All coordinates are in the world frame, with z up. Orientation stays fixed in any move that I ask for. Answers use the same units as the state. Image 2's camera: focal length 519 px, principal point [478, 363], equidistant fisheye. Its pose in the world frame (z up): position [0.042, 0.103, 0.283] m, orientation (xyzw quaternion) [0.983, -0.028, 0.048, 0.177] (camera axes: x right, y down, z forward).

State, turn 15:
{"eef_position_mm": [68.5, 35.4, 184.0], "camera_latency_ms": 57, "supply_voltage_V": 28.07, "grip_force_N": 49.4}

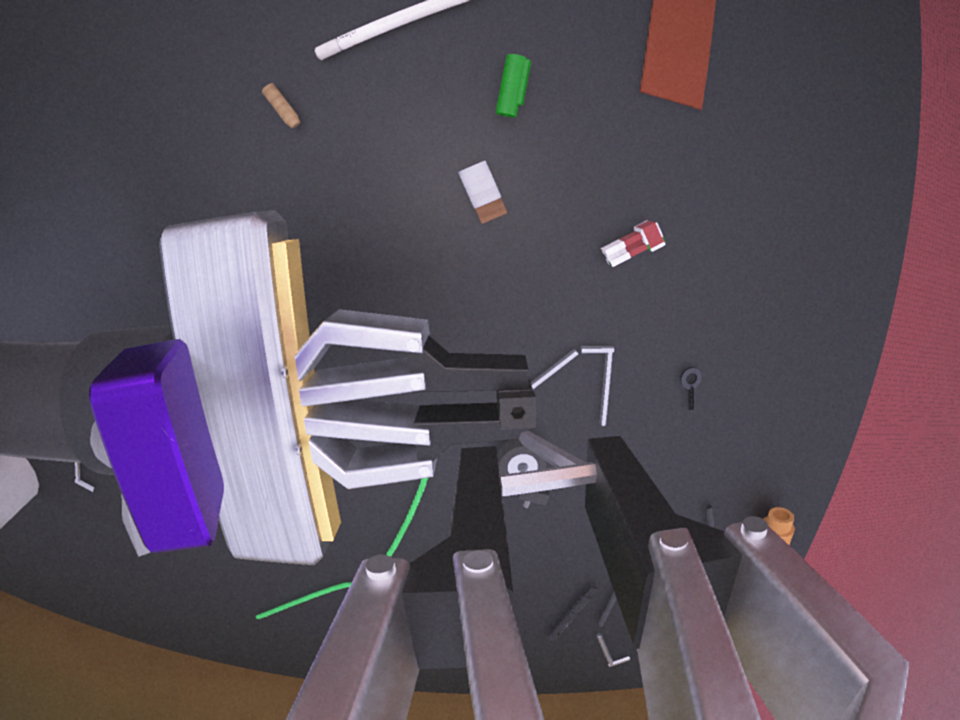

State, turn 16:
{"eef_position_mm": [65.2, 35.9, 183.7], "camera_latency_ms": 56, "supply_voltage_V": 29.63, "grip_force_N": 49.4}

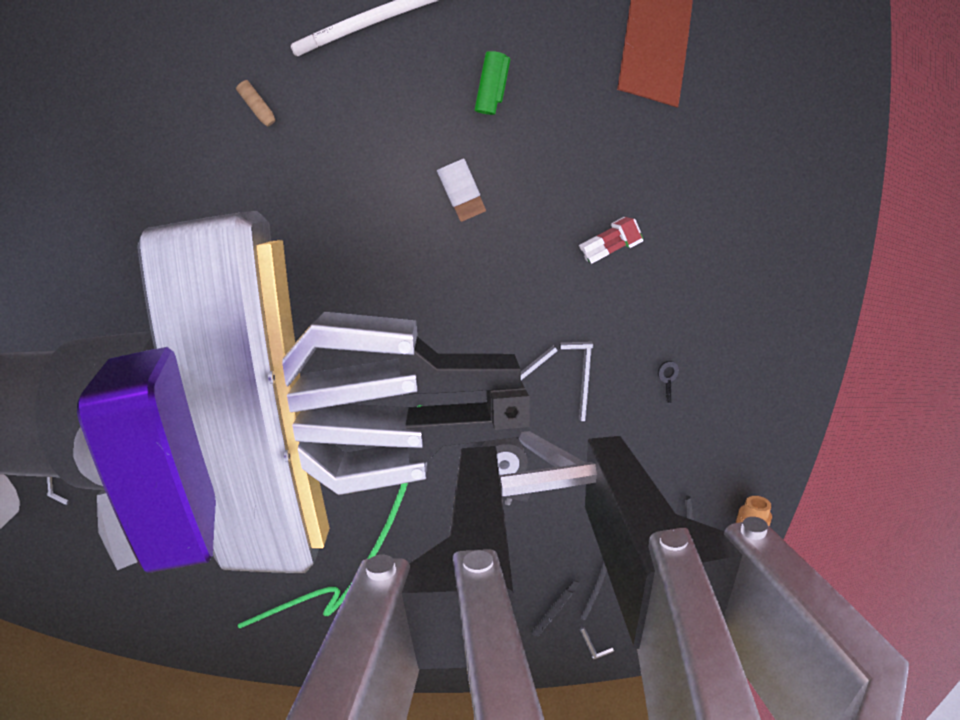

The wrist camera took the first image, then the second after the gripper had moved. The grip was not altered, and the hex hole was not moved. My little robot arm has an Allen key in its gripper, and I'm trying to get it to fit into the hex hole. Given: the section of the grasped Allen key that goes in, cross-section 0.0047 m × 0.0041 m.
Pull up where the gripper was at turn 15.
[68.5, 35.4, 184.0]
